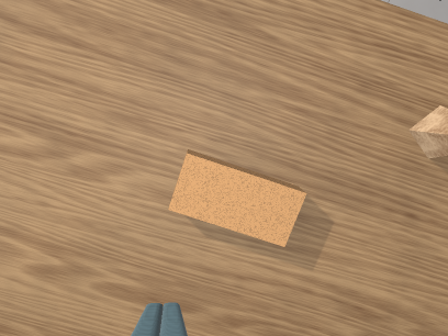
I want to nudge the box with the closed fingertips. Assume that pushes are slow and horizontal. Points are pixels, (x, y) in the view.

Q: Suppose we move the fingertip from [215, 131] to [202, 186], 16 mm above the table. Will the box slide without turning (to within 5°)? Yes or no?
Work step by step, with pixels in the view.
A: In the view, it goes mostly down.
The center of mass is at [235, 197].
The push's line passes left of the center of mass.
Pushing down, left of the center of mass, turns it counterclockwise.
Answer: No
